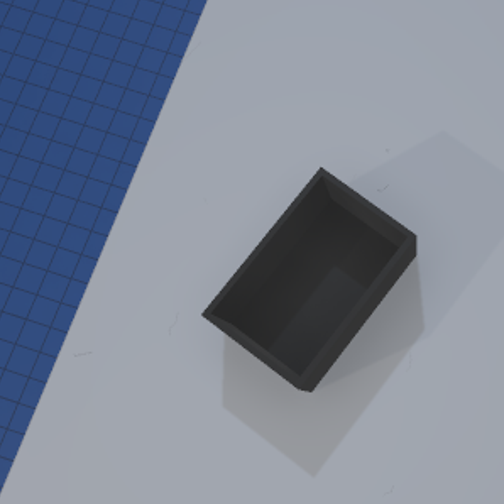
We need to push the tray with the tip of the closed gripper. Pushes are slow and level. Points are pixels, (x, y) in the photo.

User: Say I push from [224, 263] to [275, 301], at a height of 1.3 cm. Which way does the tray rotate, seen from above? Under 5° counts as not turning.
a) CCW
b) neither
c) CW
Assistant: a
